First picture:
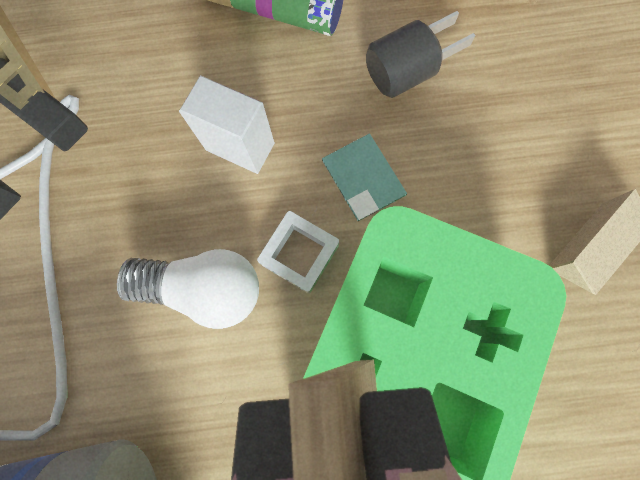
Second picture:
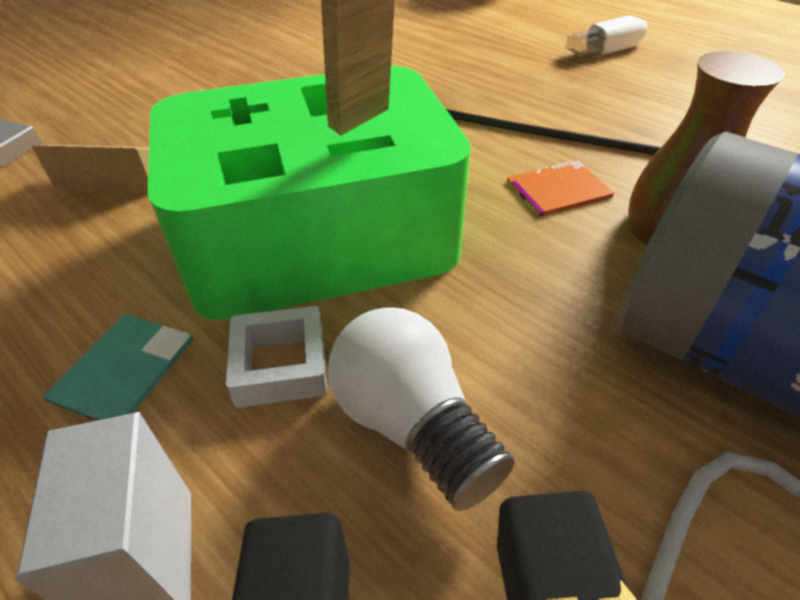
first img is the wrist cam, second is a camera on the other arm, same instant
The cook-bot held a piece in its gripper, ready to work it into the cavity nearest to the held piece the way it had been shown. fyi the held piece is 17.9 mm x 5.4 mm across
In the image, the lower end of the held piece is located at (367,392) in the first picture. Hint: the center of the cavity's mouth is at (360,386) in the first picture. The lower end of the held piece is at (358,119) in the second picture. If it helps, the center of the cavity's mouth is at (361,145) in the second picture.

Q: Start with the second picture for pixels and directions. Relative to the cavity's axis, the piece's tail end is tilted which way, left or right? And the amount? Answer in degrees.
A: 3° right
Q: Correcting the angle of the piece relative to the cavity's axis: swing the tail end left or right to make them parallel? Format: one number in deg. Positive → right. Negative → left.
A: -3
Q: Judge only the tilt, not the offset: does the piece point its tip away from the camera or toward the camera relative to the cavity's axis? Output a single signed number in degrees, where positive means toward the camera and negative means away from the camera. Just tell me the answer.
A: -9
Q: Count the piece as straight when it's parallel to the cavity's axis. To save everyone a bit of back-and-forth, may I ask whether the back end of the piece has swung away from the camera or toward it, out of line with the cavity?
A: Toward
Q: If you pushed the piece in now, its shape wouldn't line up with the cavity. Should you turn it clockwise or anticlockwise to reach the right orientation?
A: Turn it clockwise.
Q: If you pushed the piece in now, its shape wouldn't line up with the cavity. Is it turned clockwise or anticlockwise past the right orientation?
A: It's turned anticlockwise past it.
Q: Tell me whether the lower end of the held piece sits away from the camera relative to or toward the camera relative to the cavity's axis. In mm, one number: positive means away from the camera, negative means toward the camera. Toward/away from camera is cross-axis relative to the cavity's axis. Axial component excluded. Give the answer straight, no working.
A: 1.7
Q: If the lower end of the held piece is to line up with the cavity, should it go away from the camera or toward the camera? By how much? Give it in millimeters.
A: 1.7 mm toward
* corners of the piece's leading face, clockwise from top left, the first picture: (357,363), (371,362), (378,423), (363,424)
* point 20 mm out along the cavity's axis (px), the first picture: (366,397)
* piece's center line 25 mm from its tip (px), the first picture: (360,404)
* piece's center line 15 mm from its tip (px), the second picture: (358,70)
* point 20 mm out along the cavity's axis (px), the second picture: (356,76)
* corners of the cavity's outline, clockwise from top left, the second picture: (326,145), (389,134), (396,145), (330,156)
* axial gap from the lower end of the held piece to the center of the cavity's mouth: 7.0 mm
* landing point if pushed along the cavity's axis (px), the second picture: (360,142)
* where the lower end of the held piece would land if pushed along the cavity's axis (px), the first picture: (365,389)
